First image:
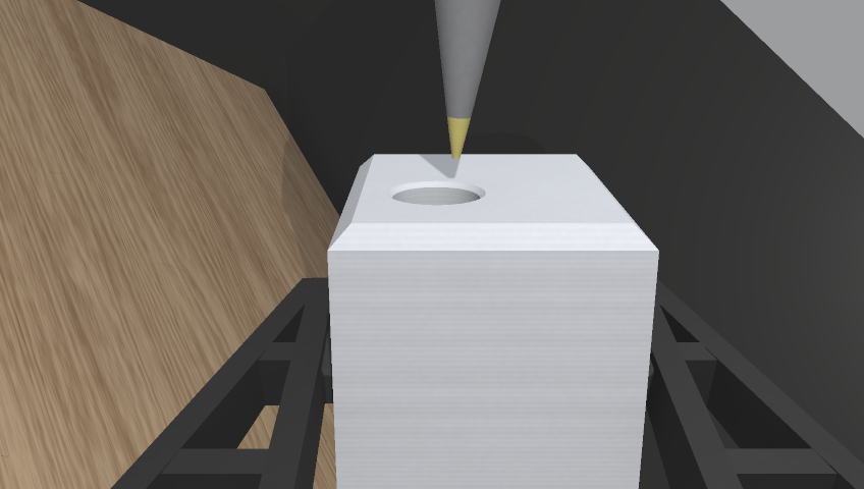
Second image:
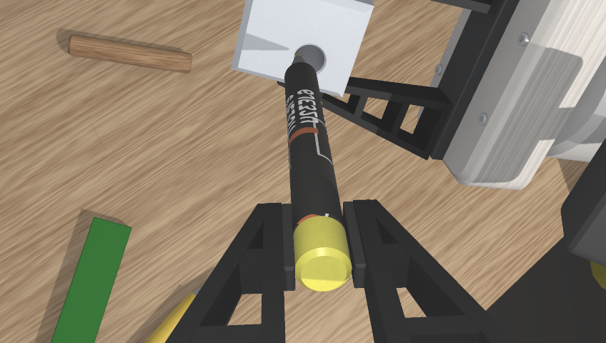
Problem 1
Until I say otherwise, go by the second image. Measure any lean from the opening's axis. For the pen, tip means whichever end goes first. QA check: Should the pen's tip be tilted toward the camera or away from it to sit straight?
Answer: The tip should be tilted 3° toward the camera.
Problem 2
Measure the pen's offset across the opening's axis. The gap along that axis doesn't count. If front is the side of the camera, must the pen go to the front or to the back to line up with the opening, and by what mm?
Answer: To the back, 3.6 mm.
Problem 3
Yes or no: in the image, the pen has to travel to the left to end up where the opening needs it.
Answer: No
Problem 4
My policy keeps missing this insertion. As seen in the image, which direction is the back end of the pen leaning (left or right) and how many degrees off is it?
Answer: Right, 3 degrees
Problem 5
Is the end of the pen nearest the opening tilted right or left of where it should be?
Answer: left
